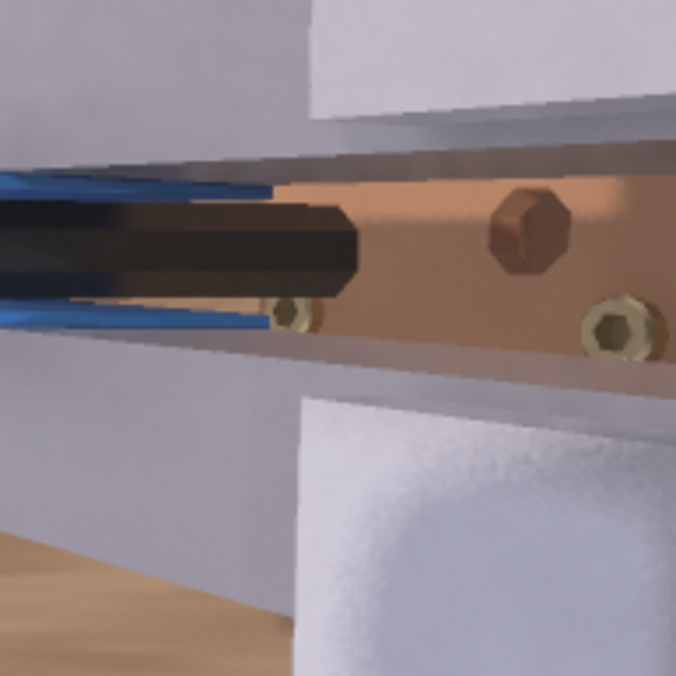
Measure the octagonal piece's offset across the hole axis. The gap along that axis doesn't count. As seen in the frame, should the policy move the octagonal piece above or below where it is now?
Above
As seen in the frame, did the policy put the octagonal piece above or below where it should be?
Below
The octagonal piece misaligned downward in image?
Yes
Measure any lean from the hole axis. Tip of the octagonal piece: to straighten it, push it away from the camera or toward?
Toward
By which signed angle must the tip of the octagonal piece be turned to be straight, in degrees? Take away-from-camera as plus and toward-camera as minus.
-2°
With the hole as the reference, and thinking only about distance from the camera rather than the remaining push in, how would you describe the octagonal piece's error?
Closer to the camera than the target
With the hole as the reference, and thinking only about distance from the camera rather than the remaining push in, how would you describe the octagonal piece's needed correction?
Further from the camera
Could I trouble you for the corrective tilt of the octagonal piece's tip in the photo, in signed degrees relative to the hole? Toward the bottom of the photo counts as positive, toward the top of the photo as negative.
+6°
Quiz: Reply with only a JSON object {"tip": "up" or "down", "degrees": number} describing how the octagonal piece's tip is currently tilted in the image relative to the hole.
{"tip": "up", "degrees": 6}
